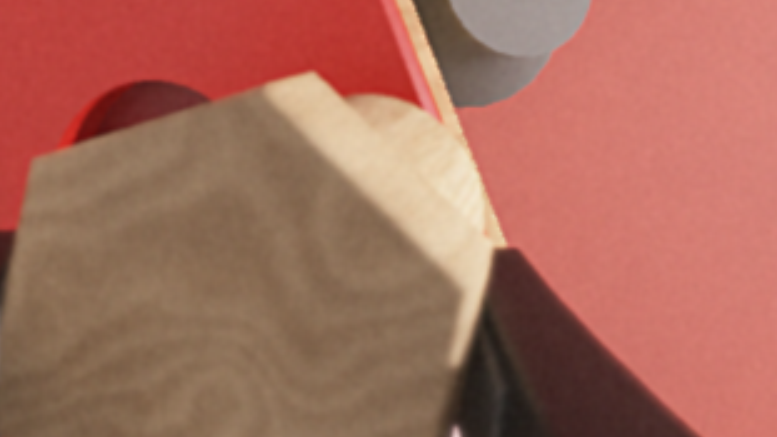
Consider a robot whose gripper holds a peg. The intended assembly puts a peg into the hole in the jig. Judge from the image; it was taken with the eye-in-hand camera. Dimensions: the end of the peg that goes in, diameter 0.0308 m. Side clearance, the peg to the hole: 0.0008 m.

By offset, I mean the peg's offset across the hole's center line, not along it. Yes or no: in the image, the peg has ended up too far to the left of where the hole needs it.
No

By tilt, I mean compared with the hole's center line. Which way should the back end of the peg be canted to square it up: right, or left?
It should be canted right.

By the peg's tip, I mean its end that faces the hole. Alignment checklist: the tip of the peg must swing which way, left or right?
left
